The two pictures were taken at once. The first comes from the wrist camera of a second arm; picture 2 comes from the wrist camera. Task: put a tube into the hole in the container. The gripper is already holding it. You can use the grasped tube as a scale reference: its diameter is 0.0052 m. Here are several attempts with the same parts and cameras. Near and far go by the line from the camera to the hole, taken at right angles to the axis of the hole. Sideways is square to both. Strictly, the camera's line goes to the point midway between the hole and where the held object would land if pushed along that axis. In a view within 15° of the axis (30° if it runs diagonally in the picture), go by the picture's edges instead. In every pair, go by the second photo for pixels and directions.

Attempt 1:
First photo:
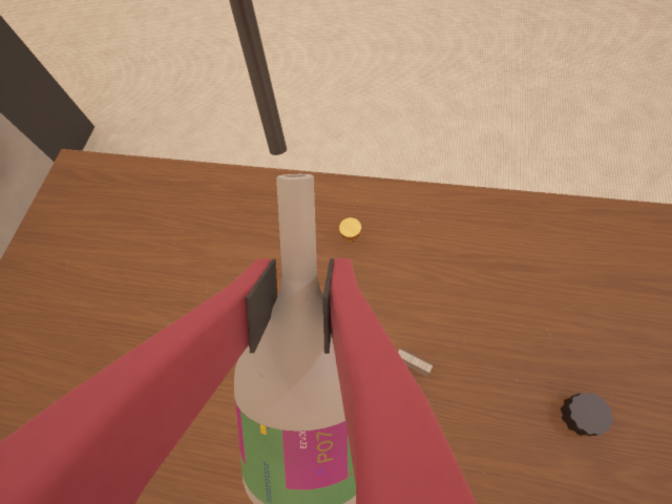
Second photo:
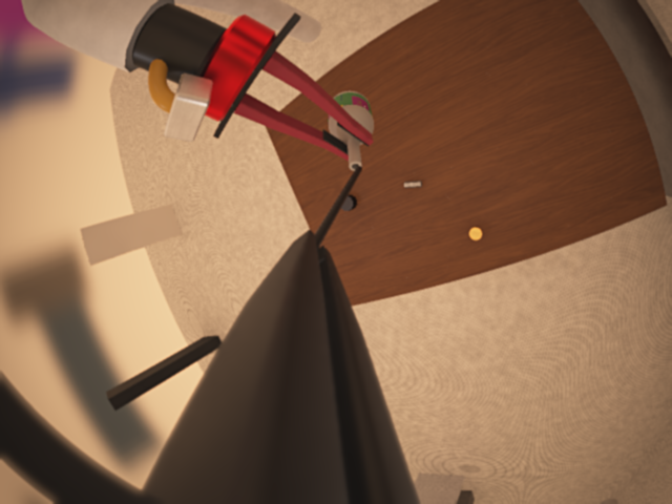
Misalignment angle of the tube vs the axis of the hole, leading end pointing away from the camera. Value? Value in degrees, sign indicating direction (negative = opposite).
+24

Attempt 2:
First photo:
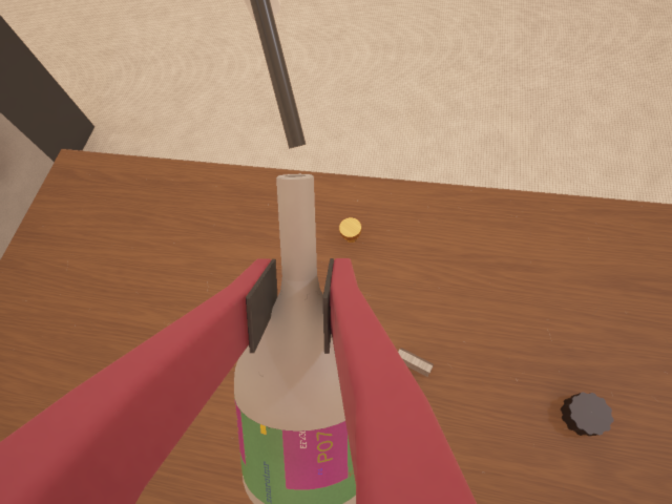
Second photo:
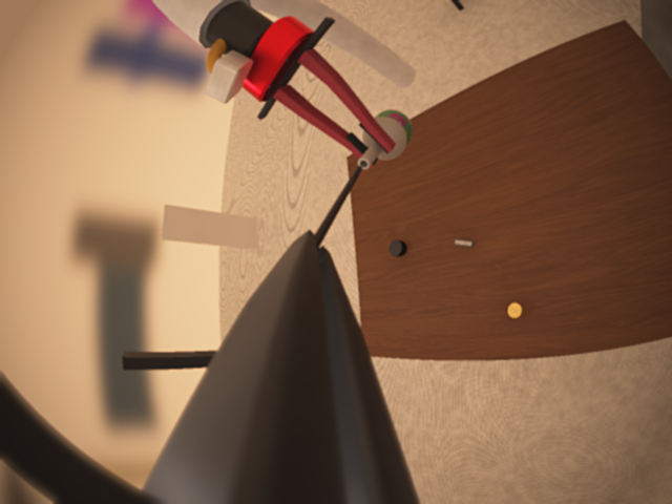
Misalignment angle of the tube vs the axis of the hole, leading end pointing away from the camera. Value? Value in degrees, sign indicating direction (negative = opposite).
+12

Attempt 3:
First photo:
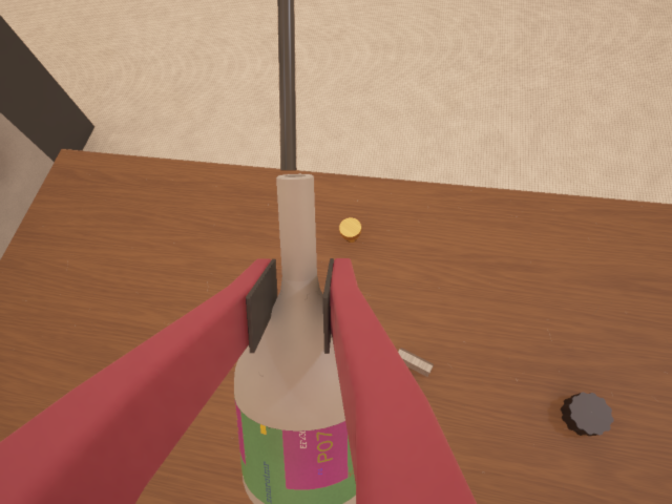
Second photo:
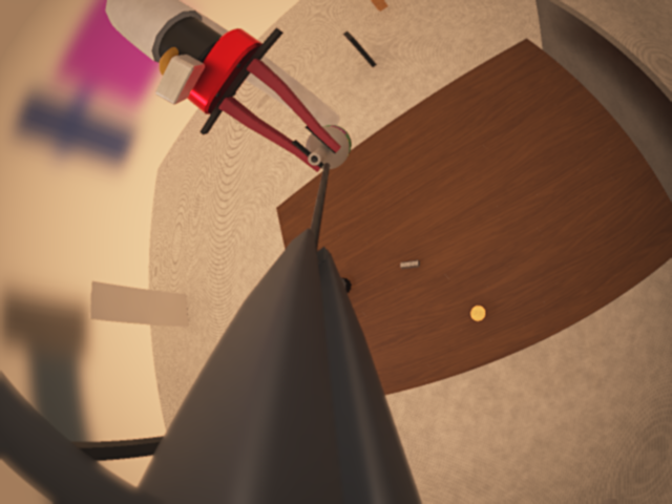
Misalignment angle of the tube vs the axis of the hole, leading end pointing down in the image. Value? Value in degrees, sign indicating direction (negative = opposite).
-6

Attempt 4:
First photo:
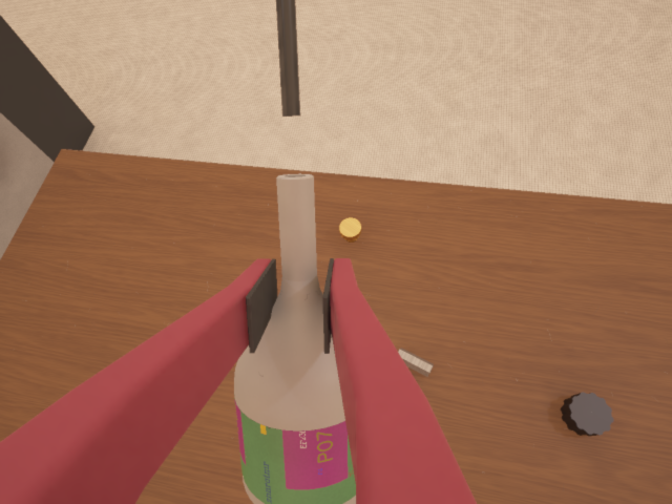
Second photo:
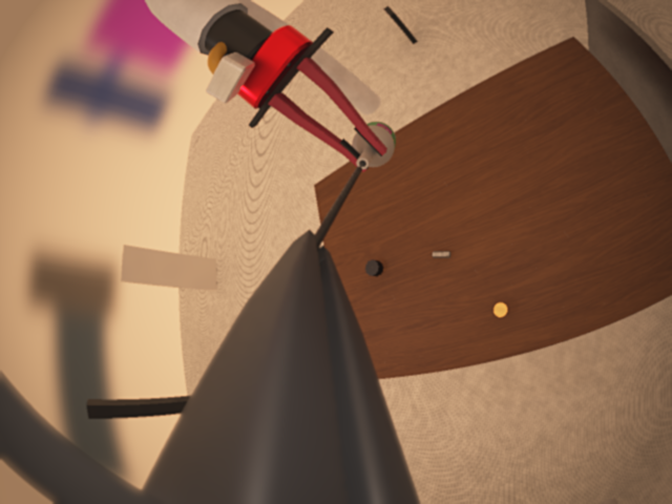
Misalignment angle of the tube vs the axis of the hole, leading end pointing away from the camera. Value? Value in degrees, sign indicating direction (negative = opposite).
0
